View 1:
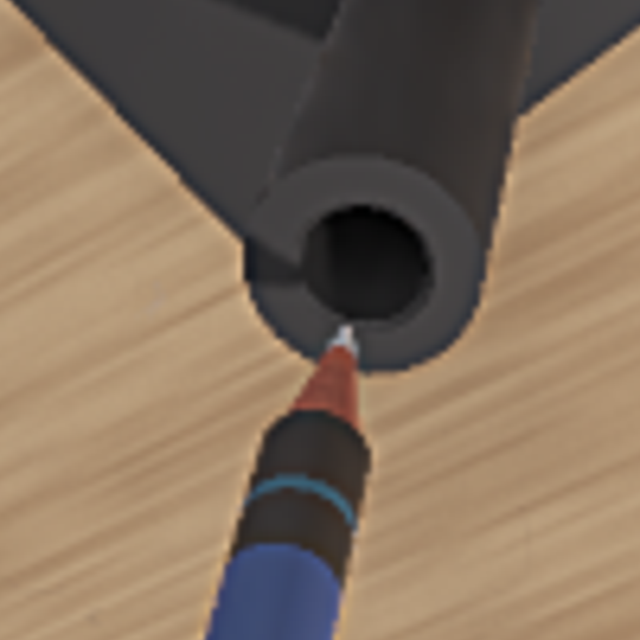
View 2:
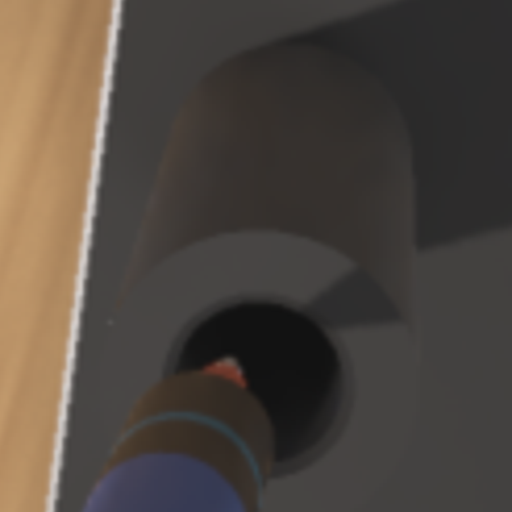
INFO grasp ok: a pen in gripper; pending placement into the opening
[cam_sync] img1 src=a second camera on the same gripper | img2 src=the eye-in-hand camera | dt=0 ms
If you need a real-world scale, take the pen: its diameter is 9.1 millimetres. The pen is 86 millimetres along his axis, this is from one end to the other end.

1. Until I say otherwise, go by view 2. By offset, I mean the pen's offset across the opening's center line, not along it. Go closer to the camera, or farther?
Farther.

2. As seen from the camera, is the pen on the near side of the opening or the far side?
near

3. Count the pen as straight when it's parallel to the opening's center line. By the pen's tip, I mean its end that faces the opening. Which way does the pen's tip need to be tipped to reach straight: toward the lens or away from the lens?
Toward the lens, by 2°.

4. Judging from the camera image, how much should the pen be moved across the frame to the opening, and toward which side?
2 mm toward the right

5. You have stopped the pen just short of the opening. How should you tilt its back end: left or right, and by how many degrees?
Right, 3°

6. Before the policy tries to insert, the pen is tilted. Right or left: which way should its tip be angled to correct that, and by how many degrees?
Left, 3 degrees

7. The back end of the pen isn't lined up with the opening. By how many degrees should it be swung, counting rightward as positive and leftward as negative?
+3°
